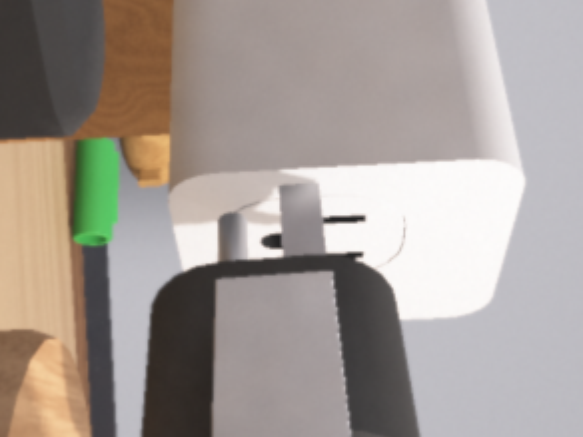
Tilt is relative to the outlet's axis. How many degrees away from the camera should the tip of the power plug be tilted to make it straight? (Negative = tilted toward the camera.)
-17°
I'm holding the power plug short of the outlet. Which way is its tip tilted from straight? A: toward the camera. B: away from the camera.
B
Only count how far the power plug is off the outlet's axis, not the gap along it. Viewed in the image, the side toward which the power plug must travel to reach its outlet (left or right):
Right
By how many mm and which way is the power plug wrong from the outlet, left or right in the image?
6.8 mm left
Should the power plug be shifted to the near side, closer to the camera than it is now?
No
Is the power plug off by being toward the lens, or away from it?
Toward the lens, 12.2 mm.
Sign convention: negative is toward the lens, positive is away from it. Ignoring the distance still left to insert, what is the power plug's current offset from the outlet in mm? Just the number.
-12.2
